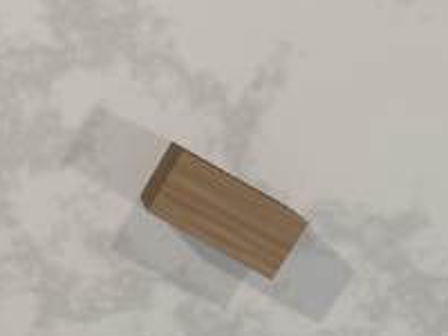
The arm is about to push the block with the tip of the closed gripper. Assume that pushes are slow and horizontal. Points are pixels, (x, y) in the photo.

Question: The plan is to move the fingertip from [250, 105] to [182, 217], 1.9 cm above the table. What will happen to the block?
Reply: It slides, and turns counterclockwise by about 55° (seen from above).

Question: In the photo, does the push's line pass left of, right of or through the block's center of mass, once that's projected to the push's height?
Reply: Left of it

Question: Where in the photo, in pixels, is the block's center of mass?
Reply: [220, 208]

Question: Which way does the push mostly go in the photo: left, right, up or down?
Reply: down
